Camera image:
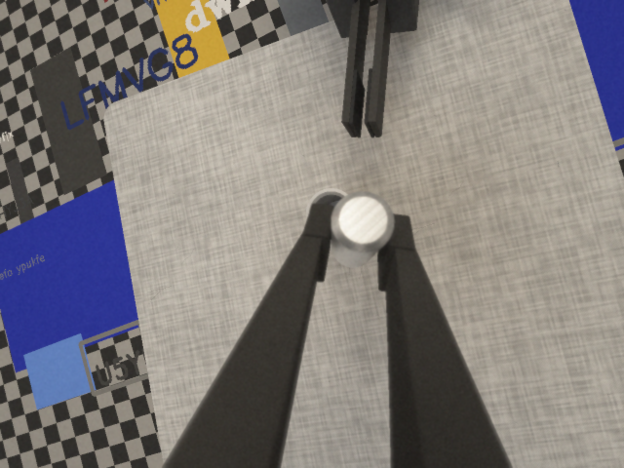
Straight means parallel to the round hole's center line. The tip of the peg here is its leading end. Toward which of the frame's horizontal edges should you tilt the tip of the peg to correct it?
Toward the top edge
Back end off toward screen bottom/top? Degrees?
Toward screen top, 7°
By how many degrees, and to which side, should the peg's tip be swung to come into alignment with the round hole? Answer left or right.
11 degrees, right
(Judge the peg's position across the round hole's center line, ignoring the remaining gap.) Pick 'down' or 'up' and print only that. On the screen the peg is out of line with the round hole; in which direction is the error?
down
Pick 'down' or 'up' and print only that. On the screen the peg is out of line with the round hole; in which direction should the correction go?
up
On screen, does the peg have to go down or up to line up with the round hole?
Up
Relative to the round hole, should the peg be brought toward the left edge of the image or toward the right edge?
It should be brought toward the left edge.
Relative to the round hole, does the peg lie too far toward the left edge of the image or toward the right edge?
It lies too far toward the right edge.
